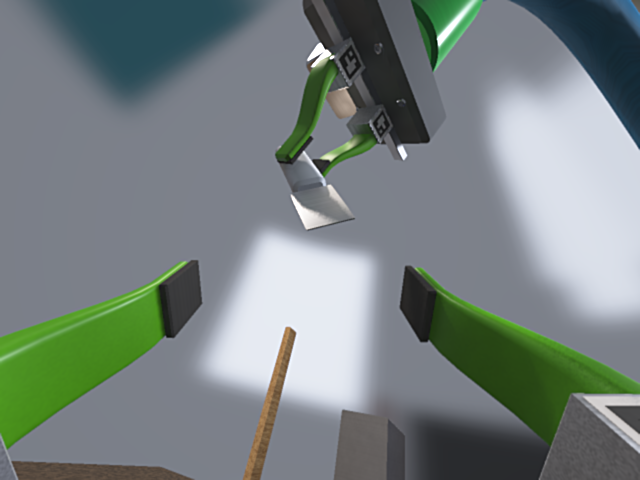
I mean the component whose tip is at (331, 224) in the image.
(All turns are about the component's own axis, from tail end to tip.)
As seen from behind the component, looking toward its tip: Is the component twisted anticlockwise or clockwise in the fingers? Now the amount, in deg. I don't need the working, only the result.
31° anticlockwise
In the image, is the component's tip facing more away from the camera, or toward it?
toward
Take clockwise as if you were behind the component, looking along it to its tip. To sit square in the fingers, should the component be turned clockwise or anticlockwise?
clockwise
